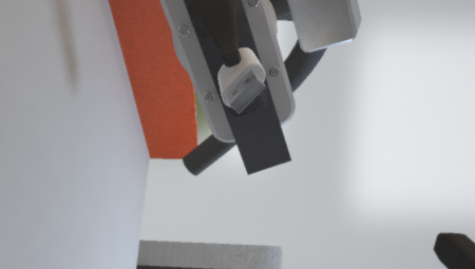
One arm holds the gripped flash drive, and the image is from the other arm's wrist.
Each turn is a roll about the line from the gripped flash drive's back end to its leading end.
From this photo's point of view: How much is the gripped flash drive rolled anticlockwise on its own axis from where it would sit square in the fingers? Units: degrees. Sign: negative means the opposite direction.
27
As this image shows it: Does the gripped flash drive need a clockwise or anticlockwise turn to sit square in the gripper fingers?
Clockwise
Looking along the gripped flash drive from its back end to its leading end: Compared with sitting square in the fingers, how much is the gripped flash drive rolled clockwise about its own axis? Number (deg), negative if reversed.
27
